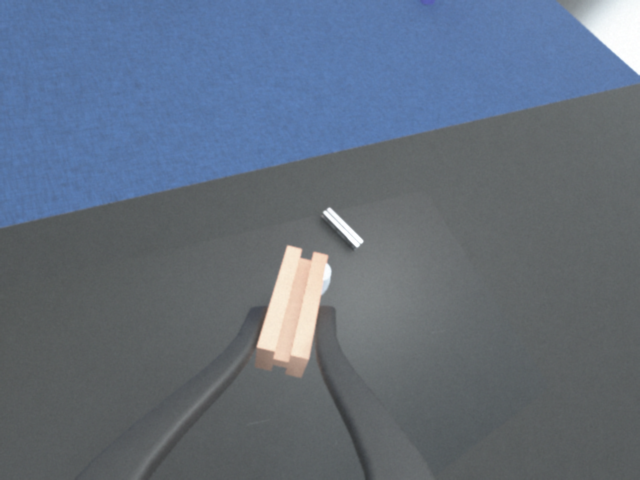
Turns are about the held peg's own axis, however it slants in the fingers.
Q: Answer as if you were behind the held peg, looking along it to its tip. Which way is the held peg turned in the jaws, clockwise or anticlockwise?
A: clockwise
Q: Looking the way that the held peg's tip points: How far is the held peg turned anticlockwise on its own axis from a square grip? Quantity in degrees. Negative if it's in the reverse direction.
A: -13
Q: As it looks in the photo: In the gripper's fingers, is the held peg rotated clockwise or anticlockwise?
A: clockwise
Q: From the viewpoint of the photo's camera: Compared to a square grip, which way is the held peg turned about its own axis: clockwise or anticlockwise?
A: clockwise
